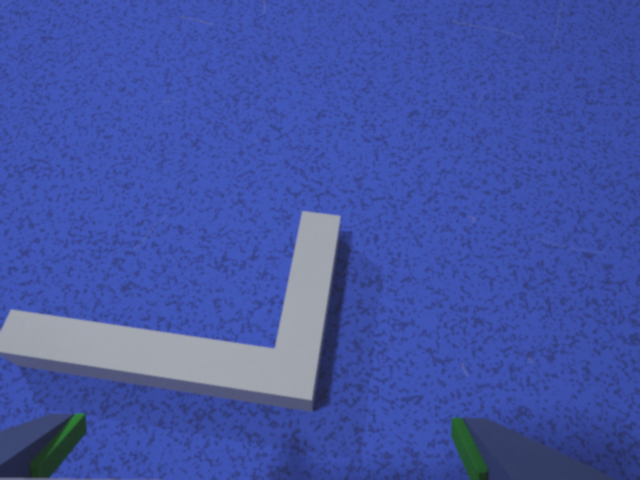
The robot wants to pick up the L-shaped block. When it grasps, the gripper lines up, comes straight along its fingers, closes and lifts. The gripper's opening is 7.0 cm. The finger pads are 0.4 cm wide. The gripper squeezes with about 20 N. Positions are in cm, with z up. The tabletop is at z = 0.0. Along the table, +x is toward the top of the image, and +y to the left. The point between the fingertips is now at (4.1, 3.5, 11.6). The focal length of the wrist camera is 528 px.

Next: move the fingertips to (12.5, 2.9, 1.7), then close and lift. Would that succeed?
Yes.

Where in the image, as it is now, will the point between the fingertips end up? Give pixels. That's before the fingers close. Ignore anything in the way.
(311, 267)
